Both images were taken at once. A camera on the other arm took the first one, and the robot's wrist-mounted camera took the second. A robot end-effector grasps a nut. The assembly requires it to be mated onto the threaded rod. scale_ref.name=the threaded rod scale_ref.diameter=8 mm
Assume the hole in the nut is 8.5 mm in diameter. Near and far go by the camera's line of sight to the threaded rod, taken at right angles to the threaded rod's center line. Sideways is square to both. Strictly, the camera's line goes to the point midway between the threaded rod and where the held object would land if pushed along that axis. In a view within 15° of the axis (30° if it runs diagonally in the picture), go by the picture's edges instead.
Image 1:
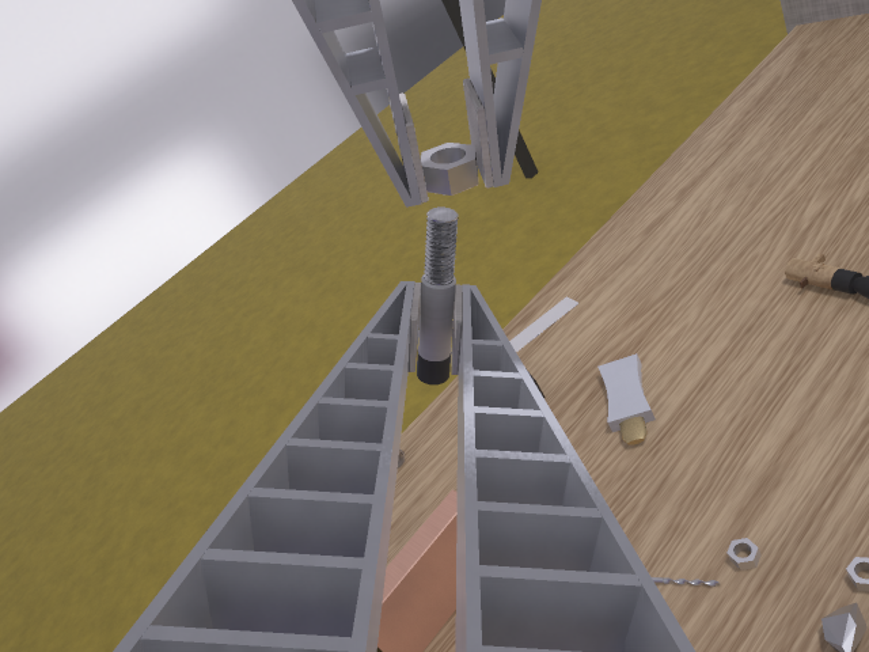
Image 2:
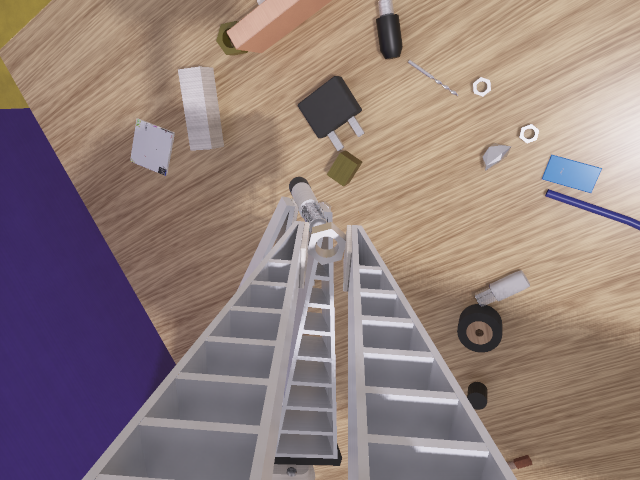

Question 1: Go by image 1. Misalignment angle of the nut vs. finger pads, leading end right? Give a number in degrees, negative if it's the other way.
-1
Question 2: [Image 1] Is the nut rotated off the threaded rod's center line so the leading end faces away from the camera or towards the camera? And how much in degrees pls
away, 3 degrees
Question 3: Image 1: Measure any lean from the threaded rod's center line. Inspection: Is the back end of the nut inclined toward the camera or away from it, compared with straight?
The back end is inclined 3° toward the camera.
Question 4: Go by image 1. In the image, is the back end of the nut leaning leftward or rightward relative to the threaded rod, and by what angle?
Leftward, 11°
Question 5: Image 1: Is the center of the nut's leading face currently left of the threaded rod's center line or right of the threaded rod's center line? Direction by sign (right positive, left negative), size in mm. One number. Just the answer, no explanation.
2
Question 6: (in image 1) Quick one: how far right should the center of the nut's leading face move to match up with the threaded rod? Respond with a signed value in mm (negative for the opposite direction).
-2
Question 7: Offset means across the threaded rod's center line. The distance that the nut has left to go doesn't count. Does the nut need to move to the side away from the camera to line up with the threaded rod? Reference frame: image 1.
Yes
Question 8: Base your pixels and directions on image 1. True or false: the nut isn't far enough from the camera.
True
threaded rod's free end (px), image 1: (442, 213)
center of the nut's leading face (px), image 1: (451, 181)
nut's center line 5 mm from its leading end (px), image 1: (448, 162)
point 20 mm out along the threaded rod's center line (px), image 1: (447, 135)
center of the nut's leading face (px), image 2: (326, 239)
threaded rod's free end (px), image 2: (318, 227)
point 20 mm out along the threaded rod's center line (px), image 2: (328, 248)
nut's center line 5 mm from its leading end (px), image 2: (326, 245)
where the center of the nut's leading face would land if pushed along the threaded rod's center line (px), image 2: (322, 230)
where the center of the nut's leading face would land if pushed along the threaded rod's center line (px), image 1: (449, 215)
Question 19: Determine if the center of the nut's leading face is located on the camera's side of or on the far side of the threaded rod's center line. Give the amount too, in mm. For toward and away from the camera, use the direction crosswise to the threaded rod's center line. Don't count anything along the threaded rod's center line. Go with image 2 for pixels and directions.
far side, 2 mm
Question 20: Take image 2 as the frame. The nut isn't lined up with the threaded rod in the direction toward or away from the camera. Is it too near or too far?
Too far
